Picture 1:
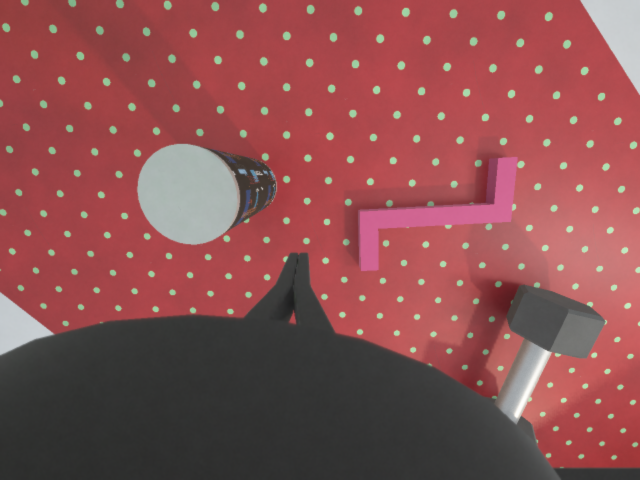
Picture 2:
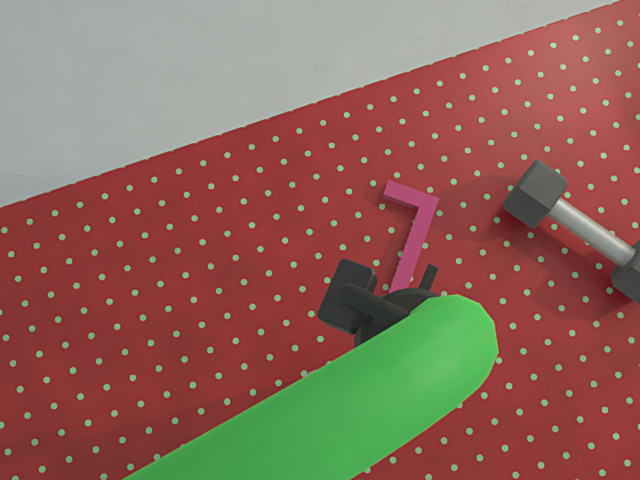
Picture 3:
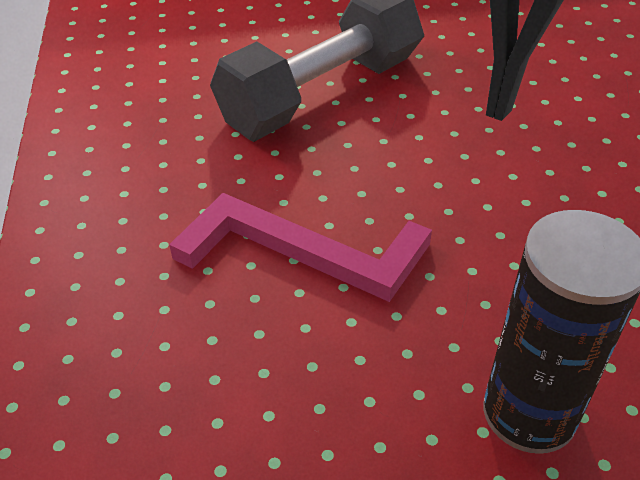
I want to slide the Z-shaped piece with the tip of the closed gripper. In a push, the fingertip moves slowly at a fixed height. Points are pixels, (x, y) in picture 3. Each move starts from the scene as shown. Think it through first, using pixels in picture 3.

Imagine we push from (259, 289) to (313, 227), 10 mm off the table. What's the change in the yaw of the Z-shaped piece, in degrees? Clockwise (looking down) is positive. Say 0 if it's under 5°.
Center of mass: (301, 244)
The line of the push goes through the center of mass.
That leaves almost no lever to turn it.
Answer: 0

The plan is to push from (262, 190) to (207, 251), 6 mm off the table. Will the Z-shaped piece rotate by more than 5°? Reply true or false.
Center of mass: (301, 244)
Looking along the push, its line passes 54 mm right of the center of mass.
Pushing on the right turns it counterclockwise.
Answer: true

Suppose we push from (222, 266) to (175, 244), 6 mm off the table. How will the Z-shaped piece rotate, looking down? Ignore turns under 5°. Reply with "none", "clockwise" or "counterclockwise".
Center of mass: (301, 244)
Looking along the push, its line passes 44 mm left of the center of mass.
Pushing on the left turns it clockwise.
Answer: clockwise
